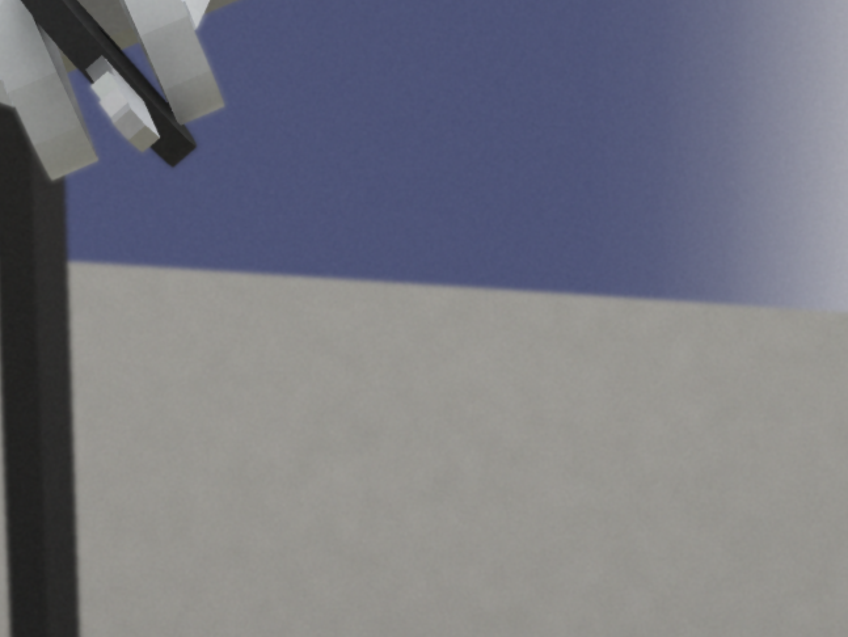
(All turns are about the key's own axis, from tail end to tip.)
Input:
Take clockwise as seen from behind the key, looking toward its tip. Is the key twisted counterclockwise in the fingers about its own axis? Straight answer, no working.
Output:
no

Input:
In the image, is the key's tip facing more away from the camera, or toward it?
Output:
toward
